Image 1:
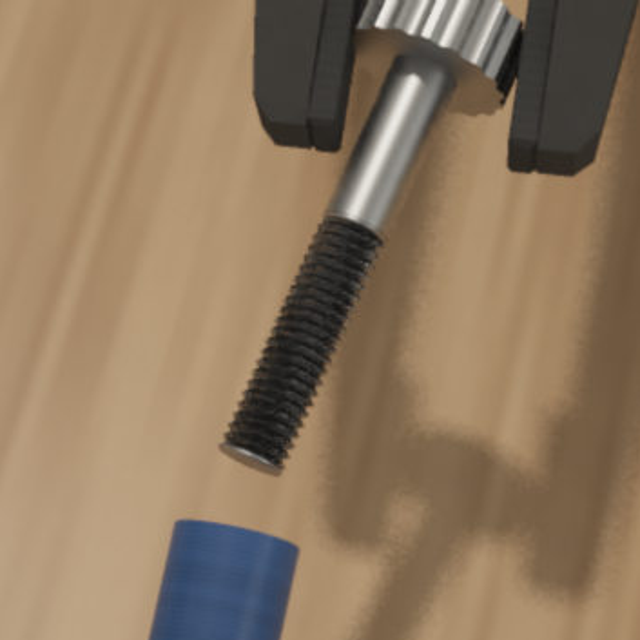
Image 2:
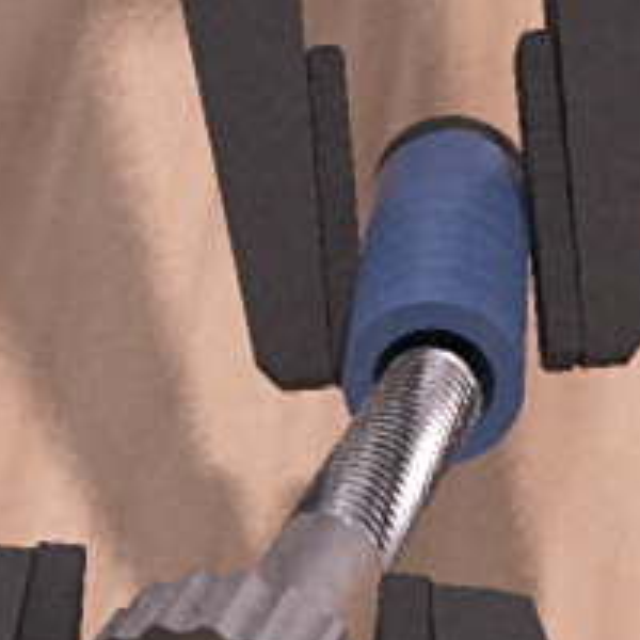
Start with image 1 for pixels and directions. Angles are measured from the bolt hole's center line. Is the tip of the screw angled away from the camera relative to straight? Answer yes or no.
yes
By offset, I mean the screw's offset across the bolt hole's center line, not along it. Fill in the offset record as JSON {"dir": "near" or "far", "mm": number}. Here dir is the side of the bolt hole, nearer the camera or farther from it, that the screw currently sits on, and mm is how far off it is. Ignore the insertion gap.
{"dir": "near", "mm": 2.3}
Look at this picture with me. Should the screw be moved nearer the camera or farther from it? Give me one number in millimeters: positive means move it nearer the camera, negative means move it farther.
-2.3 mm
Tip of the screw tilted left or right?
Left
